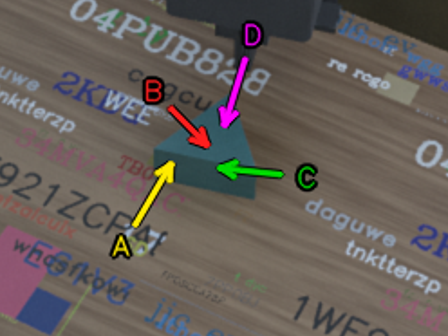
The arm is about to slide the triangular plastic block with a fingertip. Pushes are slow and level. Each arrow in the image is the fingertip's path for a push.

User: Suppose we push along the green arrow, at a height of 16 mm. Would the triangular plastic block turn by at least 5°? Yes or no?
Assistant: Yes

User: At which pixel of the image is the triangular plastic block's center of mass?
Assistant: (213, 151)

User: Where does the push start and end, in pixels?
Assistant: From (280, 174) to (220, 168)
